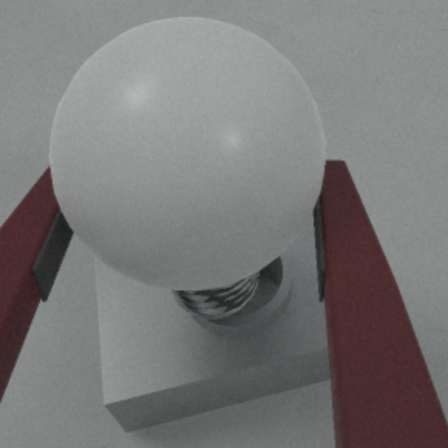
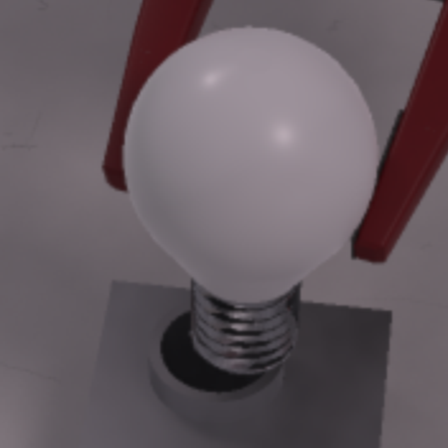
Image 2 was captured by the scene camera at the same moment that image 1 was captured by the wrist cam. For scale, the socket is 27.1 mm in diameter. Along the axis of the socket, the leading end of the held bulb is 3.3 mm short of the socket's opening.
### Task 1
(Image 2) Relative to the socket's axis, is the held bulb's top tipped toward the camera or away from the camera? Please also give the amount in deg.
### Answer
away, 1°
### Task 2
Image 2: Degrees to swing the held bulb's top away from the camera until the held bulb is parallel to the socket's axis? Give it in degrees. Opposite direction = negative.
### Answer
-1
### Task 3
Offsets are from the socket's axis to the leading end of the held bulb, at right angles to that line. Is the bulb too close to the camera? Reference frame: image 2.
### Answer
No.
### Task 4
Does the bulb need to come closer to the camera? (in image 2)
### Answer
Yes.
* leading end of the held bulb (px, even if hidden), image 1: [214, 277]
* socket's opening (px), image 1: [236, 271]
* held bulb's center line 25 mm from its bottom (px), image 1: [206, 233]
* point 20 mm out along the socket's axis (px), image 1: [230, 236]
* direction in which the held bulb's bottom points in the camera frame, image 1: [0.00, 0.61, 0.79]
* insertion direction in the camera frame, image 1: [0.02, 0.63, 0.78]
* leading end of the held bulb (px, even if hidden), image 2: [244, 336]
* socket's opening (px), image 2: [216, 348]
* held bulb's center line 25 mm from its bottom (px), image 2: [246, 264]
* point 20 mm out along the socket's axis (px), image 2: [218, 293]
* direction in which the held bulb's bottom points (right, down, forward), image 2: [-0.05, 0.60, 0.80]
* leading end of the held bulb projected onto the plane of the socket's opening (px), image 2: [243, 345]
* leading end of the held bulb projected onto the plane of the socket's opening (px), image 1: [215, 282]
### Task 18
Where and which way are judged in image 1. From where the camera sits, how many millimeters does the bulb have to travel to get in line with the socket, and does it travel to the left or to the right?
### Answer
6 mm, to the right
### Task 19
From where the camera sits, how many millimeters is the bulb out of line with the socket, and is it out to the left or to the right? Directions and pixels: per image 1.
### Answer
6 mm, to the left
